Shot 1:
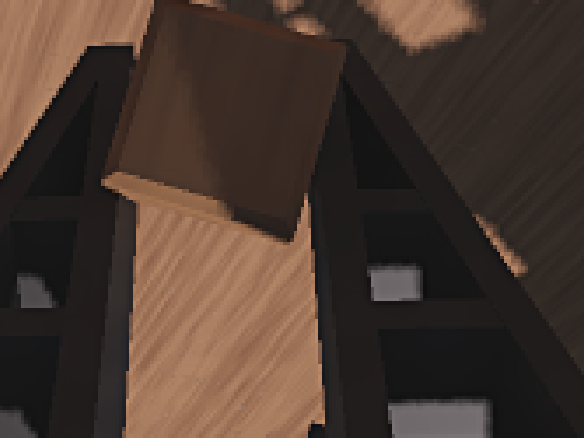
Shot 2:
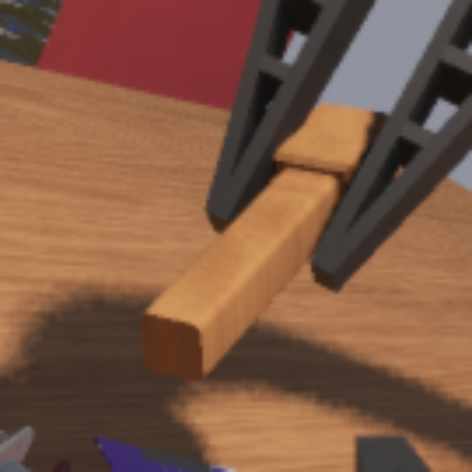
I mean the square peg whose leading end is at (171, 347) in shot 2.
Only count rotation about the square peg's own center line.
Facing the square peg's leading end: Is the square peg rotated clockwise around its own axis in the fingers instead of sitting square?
No

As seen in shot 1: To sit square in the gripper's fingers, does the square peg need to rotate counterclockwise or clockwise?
Counterclockwise

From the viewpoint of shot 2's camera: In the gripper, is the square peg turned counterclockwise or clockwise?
Counterclockwise

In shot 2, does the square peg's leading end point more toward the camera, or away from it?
Toward

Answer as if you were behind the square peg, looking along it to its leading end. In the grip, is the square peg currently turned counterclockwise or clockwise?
Clockwise
